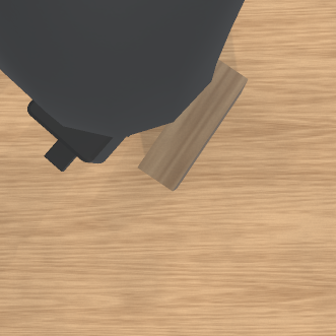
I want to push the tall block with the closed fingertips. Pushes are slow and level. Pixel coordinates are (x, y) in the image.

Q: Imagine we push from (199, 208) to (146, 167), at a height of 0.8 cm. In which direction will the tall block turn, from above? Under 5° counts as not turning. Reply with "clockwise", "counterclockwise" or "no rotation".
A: clockwise

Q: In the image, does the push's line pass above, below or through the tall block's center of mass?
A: Below it

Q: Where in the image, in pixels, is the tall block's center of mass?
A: (193, 127)

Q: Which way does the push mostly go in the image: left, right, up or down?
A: left
